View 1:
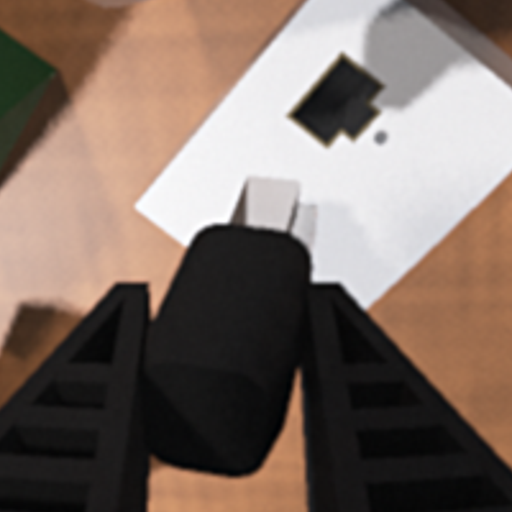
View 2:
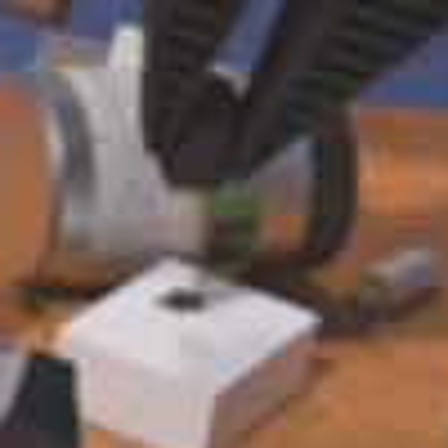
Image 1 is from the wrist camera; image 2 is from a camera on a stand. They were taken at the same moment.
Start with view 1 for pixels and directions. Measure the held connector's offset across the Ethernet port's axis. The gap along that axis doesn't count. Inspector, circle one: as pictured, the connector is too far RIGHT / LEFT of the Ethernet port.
Left
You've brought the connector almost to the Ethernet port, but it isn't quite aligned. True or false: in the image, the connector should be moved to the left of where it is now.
False
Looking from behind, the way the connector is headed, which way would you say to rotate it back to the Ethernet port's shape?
Clockwise.
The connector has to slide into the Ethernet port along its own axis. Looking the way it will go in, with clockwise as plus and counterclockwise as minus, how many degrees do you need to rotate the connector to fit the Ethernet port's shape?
+36°
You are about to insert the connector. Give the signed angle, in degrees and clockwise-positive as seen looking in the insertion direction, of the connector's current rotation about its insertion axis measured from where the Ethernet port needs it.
-36°
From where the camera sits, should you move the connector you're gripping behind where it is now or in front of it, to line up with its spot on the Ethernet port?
In front
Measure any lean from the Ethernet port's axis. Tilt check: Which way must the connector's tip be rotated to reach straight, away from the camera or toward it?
The tip must be rotated 2° away from the camera.
